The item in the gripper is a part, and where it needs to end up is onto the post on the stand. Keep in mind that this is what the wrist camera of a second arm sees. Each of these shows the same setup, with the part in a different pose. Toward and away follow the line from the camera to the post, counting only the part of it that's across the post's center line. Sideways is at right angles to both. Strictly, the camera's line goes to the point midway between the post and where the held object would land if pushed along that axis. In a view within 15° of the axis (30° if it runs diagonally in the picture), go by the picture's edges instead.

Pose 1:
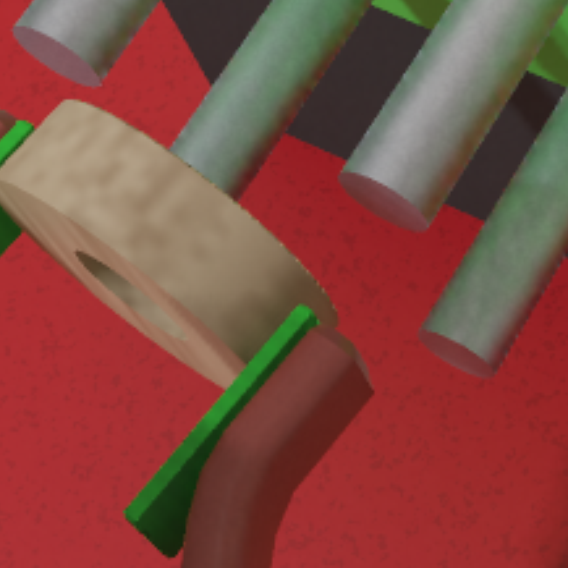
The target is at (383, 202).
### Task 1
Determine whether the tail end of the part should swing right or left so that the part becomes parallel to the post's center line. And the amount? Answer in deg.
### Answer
right, 7.3°

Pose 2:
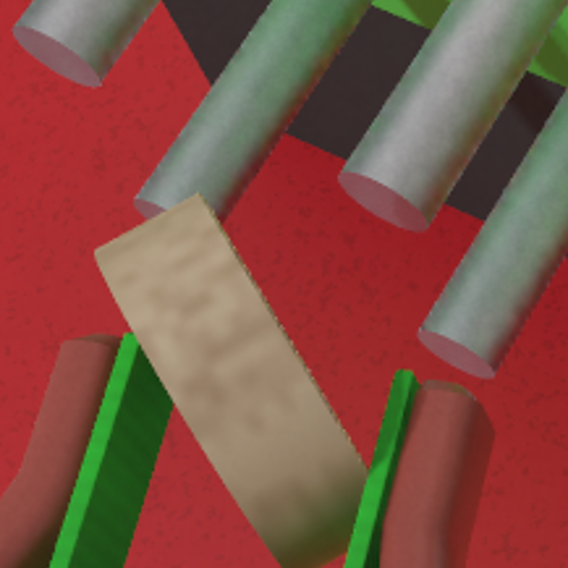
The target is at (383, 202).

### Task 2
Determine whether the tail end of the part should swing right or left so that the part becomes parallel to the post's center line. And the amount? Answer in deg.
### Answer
right, 27.8°

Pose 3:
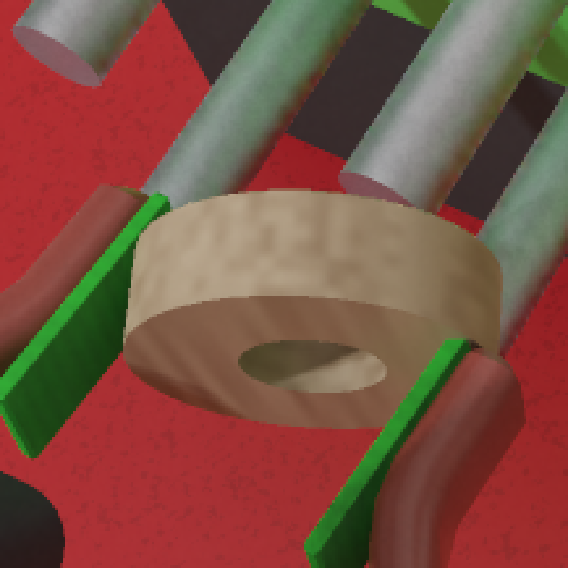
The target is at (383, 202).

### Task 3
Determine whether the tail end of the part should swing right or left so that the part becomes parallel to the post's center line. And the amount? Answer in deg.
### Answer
left, 24.6°

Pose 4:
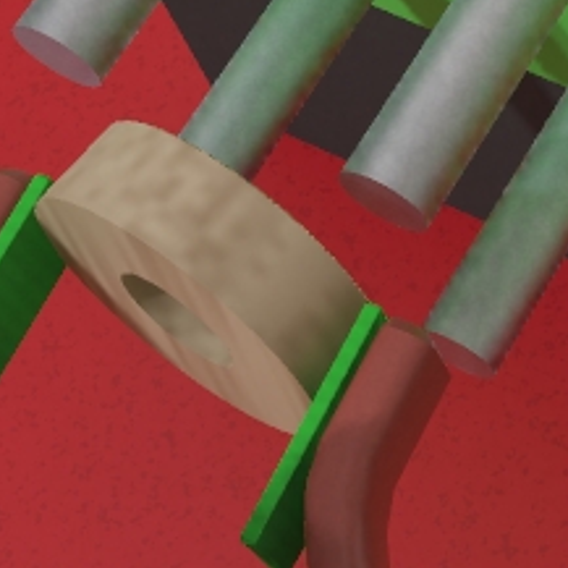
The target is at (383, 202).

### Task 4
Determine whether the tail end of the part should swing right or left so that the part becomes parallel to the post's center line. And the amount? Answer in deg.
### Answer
right, 8.2°
